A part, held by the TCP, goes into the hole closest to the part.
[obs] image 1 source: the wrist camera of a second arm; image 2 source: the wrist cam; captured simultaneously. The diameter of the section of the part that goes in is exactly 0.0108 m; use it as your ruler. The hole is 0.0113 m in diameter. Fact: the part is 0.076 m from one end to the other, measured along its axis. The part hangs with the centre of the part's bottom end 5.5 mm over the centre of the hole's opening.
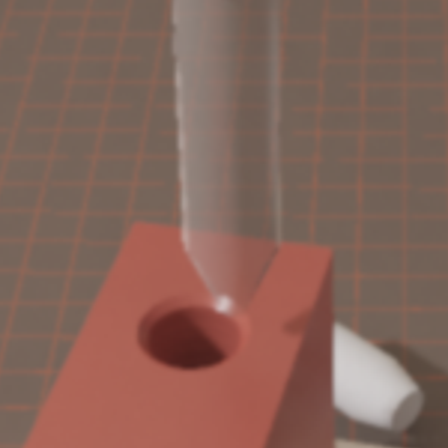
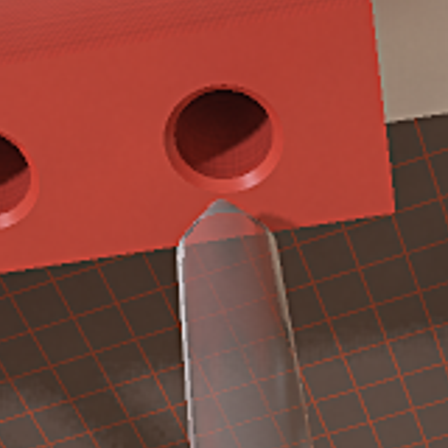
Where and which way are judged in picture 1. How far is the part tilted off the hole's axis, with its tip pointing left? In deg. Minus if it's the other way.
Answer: 2
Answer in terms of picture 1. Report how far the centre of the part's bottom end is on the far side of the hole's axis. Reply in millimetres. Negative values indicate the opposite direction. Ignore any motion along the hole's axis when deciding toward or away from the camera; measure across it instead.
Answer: -3.0
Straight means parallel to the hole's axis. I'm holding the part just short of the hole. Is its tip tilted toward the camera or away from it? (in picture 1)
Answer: Toward the camera.
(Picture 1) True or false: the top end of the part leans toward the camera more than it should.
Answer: False
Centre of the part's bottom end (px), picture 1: [234, 309]
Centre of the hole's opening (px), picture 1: [193, 330]
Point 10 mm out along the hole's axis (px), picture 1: [188, 266]
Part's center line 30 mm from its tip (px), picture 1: [228, 87]
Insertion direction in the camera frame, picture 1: [0.01, 0.74, 0.67]
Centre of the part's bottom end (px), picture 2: [221, 209]
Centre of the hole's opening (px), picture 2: [223, 140]
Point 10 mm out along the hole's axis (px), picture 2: [224, 184]
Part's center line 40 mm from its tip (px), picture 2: [250, 437]
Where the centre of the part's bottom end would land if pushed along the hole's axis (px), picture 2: [221, 185]
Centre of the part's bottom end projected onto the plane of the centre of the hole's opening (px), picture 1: [236, 344]
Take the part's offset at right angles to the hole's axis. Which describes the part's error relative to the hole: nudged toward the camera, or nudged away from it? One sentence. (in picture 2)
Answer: It's nudged away from the camera.
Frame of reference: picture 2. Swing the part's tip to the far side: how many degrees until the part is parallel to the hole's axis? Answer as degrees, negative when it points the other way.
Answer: 0
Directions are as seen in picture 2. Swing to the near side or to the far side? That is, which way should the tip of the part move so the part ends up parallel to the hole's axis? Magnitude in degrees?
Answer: 0°
